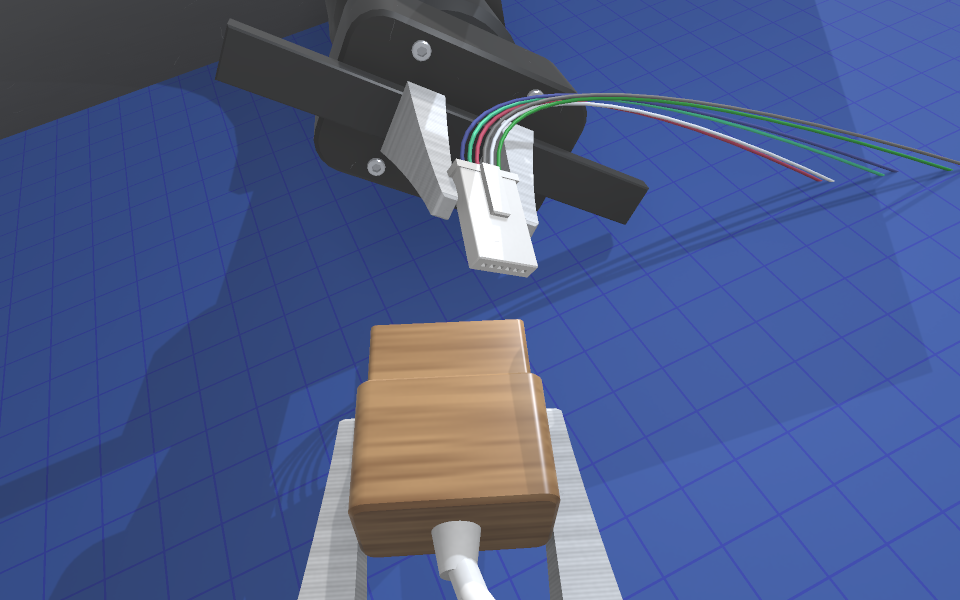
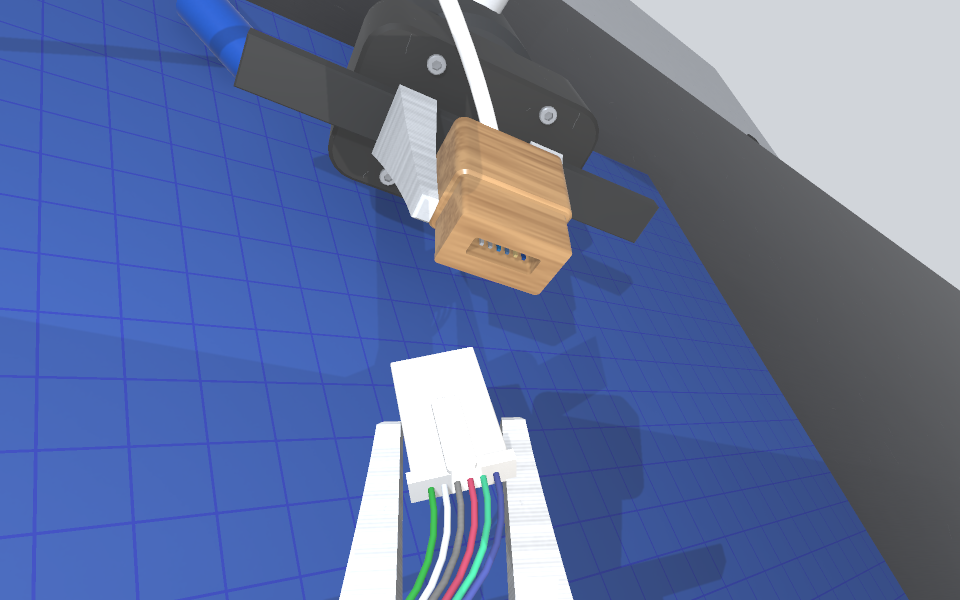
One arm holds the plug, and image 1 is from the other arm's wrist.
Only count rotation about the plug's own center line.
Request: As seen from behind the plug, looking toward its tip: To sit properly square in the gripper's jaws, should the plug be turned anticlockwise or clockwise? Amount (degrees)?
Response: Clockwise, 3 deg

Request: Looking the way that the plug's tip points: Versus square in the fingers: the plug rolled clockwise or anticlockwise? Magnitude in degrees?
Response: Anticlockwise, 3 deg
